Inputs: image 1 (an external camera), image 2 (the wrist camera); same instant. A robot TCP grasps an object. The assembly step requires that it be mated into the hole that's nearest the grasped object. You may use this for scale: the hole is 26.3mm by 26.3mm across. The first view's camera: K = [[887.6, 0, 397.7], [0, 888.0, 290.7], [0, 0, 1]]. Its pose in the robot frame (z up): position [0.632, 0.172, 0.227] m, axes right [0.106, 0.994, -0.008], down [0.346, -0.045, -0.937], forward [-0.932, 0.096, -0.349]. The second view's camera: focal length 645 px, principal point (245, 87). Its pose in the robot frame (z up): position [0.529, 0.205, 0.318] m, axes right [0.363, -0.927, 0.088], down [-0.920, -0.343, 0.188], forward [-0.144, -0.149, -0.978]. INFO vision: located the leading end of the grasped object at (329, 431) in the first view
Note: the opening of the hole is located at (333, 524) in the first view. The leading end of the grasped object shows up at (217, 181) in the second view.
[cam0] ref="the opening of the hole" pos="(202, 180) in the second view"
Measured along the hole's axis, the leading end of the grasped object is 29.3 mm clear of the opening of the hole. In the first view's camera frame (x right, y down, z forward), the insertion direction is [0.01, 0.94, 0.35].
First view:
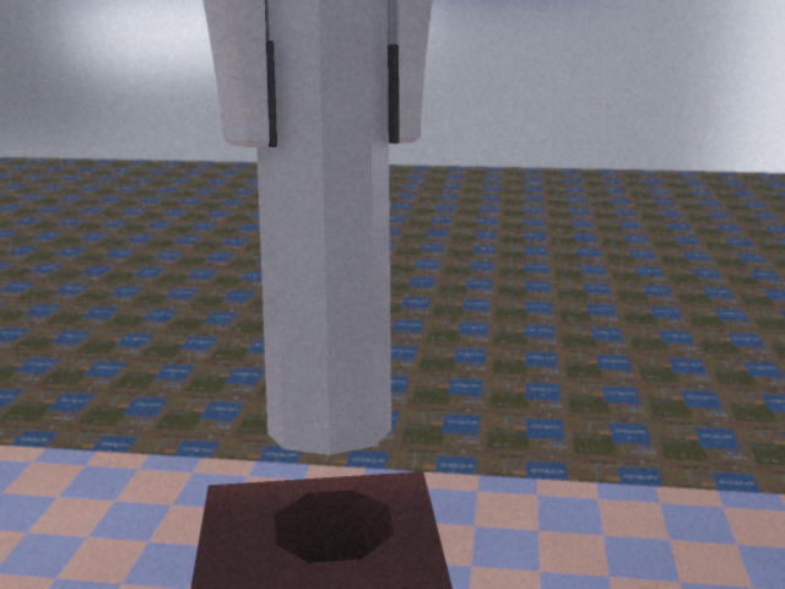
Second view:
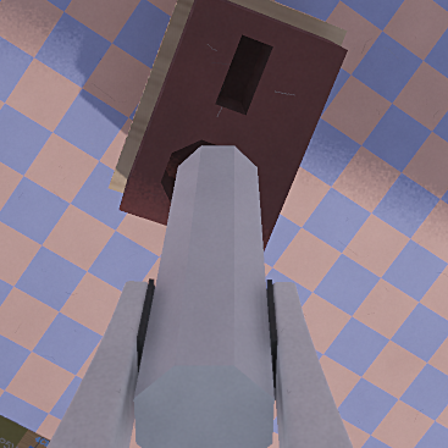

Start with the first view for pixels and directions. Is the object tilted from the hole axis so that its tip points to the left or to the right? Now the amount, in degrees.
Left, 1°
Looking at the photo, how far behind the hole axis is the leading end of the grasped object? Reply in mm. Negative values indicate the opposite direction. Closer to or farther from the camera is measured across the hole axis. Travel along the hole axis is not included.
-10.2
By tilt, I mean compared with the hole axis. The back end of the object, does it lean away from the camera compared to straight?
Yes
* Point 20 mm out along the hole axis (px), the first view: (330, 445)
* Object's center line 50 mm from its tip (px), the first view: (323, 182)
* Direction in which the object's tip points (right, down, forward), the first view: [0.01, 0.98, 0.20]
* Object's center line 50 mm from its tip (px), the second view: (211, 286)
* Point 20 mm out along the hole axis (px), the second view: (204, 201)
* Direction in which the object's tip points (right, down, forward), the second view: [-0.02, -0.32, 0.95]
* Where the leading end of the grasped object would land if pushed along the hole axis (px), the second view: (213, 153)
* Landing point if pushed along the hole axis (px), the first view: (334, 552)
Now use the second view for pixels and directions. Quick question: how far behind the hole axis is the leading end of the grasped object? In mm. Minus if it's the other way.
-9.1
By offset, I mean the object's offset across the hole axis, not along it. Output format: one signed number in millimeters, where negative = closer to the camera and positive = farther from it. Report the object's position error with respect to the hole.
-9.1
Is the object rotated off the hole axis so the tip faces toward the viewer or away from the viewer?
Toward
